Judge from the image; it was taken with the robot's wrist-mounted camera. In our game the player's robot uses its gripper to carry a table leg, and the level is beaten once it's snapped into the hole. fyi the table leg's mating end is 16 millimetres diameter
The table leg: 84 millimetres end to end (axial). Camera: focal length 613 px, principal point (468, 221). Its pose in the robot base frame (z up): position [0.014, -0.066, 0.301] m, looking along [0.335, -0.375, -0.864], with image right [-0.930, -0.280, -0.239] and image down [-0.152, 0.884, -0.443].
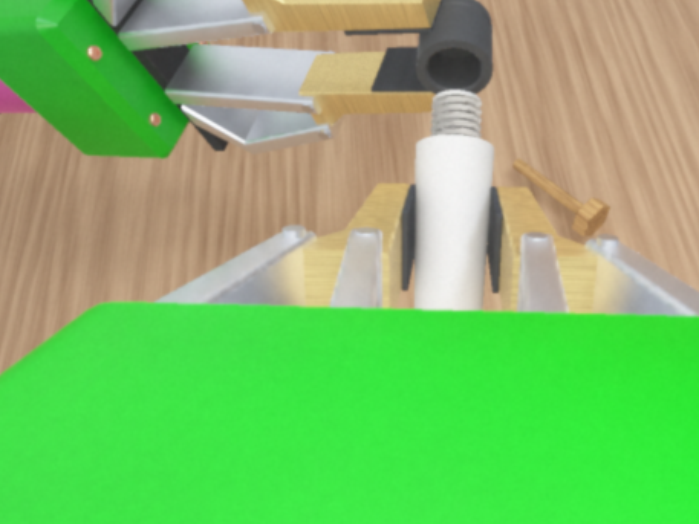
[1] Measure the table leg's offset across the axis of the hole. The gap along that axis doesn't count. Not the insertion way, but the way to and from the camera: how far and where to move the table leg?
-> 2.8 mm closer to the camera
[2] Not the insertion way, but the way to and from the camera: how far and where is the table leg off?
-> 2.8 mm too far from the camera
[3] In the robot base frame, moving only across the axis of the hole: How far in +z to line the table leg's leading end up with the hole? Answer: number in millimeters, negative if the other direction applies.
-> 3.0
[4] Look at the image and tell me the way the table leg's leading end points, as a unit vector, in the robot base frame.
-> [0.19, -0.95, 0.23]
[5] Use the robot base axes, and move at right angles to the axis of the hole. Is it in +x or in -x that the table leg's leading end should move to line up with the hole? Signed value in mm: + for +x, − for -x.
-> 0.4
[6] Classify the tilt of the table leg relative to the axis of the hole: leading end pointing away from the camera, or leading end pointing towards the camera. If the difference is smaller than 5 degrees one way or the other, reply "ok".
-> towards
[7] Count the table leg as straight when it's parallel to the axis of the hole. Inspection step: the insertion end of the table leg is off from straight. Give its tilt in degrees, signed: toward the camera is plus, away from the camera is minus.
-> 21°
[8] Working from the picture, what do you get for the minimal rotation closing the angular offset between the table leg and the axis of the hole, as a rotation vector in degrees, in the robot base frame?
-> [20, 6, 7]
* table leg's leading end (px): (457, 100)
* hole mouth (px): (454, 70)
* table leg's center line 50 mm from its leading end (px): (450, 257)
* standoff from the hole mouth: 10.1 mm
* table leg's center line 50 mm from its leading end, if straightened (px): (453, 234)
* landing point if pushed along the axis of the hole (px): (457, 77)
